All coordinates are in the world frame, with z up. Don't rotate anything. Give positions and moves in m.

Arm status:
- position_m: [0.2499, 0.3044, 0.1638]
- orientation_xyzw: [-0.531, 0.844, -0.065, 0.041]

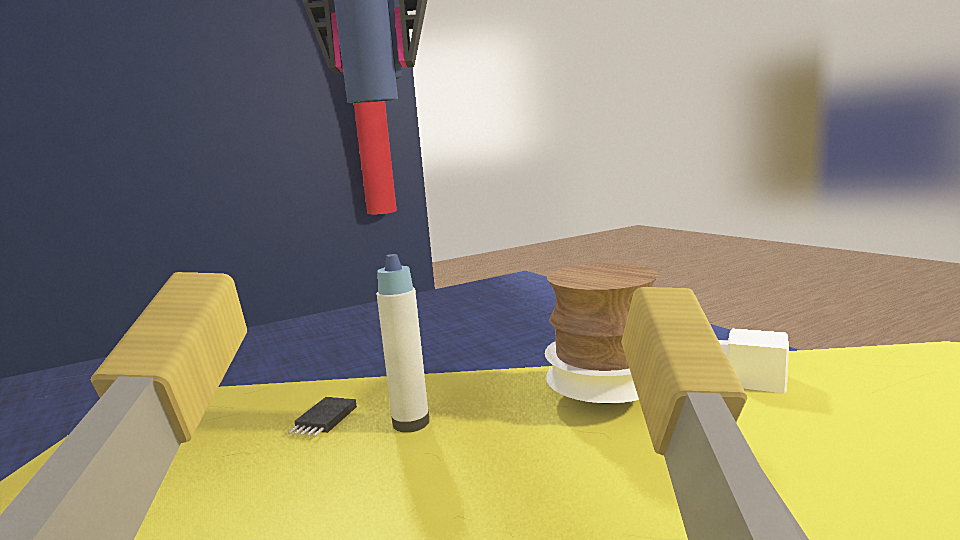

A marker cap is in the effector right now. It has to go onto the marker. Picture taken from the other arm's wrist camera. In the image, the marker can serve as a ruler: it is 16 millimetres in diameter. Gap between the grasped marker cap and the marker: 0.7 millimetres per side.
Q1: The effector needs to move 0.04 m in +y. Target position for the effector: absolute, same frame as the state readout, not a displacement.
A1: [0.2499, 0.3444, 0.1638]

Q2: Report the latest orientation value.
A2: [-0.531, 0.844, -0.065, 0.041]
